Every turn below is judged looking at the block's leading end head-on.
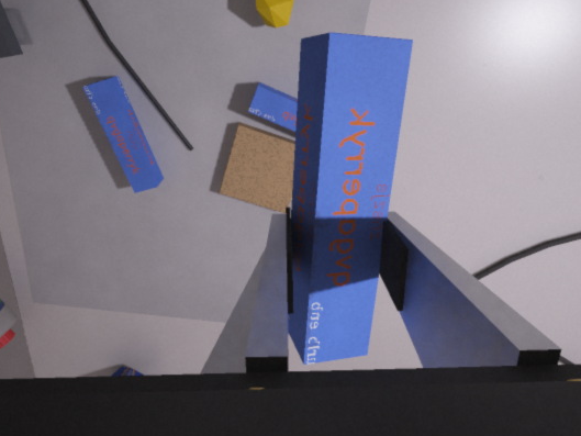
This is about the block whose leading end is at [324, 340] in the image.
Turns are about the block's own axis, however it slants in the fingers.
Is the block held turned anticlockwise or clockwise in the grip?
clockwise

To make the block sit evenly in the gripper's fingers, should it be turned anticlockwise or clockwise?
anticlockwise
